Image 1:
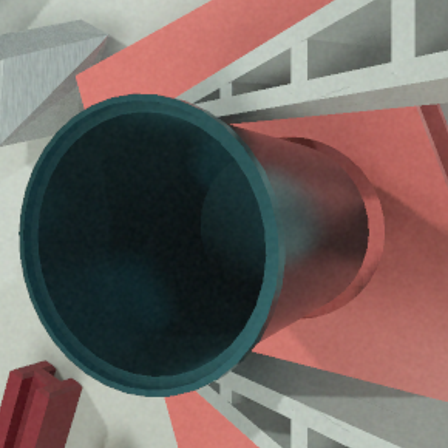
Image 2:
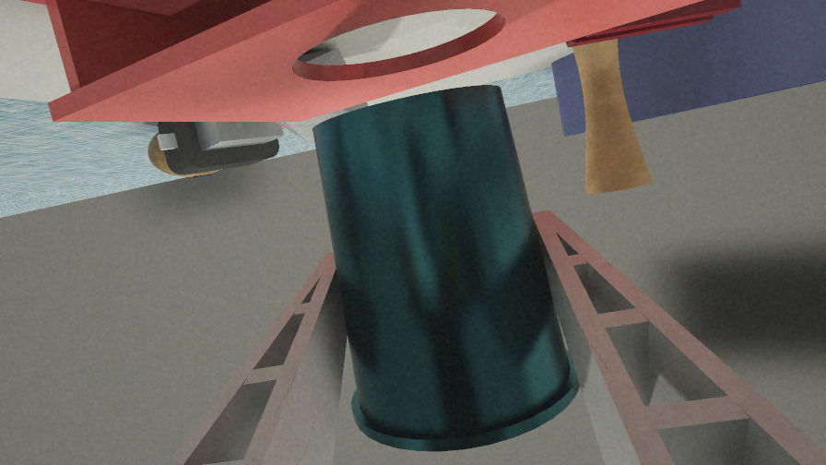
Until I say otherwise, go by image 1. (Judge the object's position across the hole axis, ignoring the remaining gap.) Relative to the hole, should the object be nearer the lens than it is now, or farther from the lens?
Farther

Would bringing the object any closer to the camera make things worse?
Yes
